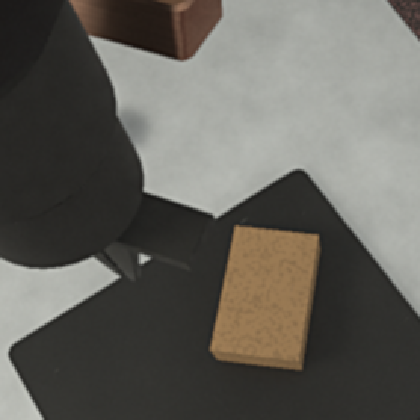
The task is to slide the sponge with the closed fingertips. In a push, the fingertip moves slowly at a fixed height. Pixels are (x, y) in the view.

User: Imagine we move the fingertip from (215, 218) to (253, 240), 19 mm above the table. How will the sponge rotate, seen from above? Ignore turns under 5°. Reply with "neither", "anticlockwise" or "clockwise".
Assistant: clockwise
